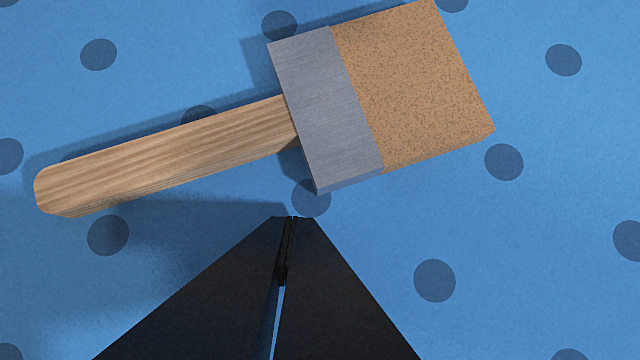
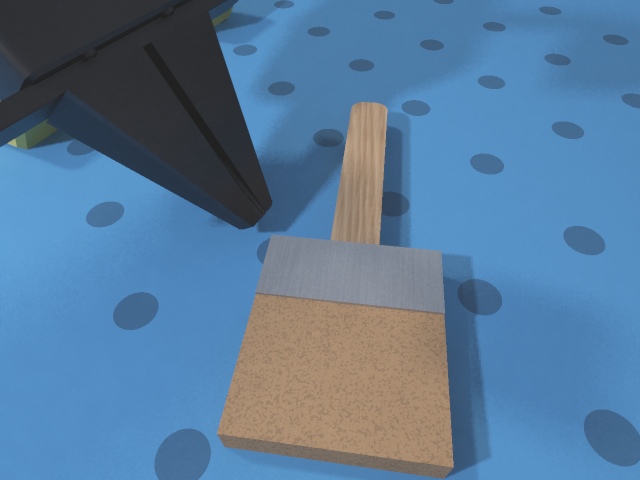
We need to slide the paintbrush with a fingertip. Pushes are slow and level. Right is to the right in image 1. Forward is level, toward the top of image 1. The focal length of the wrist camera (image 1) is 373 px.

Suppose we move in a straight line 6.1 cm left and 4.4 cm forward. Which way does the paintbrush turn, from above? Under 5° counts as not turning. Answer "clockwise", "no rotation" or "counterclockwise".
clockwise

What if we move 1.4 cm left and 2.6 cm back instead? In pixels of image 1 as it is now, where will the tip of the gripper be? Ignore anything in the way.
[250, 300]

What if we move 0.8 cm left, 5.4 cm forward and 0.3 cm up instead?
[275, 85]

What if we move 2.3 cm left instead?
[229, 225]

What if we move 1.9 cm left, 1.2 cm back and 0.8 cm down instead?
[242, 258]

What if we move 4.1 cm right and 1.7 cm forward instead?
[402, 179]
